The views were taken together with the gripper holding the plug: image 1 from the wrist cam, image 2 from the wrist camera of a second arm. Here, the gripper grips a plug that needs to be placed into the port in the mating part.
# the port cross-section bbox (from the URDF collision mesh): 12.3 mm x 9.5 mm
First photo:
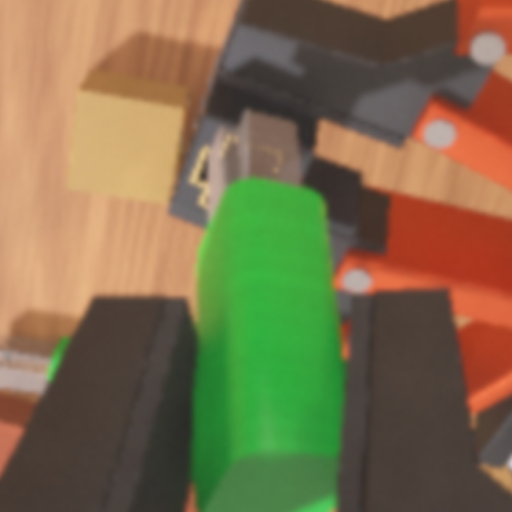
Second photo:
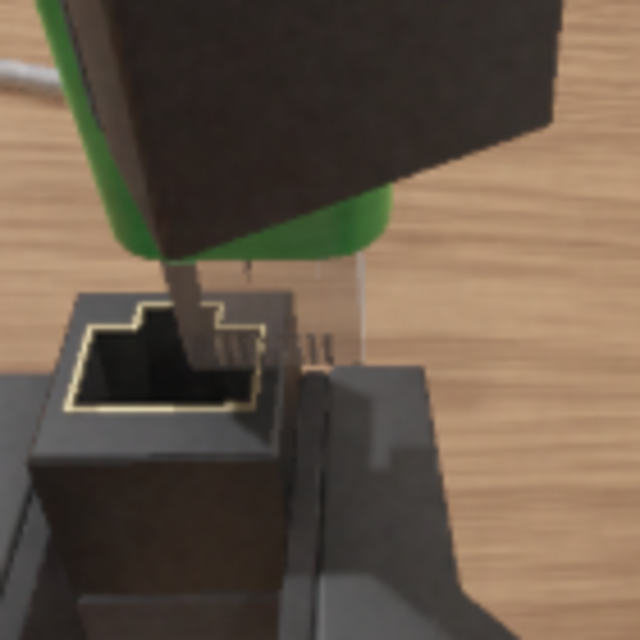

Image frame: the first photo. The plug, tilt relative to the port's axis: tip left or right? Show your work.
Tip at (256, 149)
50 mm back along its center line: (275, 501)
If it were straight, that would be at (182, 485)
The difference has a component of 94.9 px right
At about 11.5 px/mm, that's 94.9 / 11.5 = 8.3 mm
Its back end leans asin(8.3 / 50) = 10° that way, so its tip points left
Answer: left
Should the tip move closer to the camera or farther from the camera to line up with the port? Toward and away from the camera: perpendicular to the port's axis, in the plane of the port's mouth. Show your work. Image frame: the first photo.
The first photo: tip at (256, 149), port at (241, 179)
The second photo: tip at (281, 327), port at (168, 366)
Let g be the gap along the axis, d the offset away from the first photo's camera, and s the offset to the right in the first photo
s ≈ 1.0 mm
In the first photo it looks -4.2 mm out along the axis: 0.62 g + 0.78 d - 0.01 s = -4.2
In the second photo it looks 7.9 mm across the axis (right is positive): -0.99 d - 0.15 s = 7.9
Solving: g = 3.5 mm, d = -8.1 mm
Answer: farther
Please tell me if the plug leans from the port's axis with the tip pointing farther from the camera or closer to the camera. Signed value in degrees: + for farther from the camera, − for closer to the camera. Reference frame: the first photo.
-2
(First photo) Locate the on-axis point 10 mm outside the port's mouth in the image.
(230, 226)
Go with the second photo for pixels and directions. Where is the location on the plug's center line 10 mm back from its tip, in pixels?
(265, 236)
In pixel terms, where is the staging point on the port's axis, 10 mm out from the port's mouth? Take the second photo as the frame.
(146, 262)
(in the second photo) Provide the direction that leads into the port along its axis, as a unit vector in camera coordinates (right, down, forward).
[0.01, 0.78, 0.63]
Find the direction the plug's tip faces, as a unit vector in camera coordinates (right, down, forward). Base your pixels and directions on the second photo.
[0.01, 0.66, 0.75]
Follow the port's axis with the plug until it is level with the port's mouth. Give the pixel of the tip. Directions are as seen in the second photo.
(285, 362)
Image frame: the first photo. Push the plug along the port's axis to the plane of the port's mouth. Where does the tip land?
(259, 134)
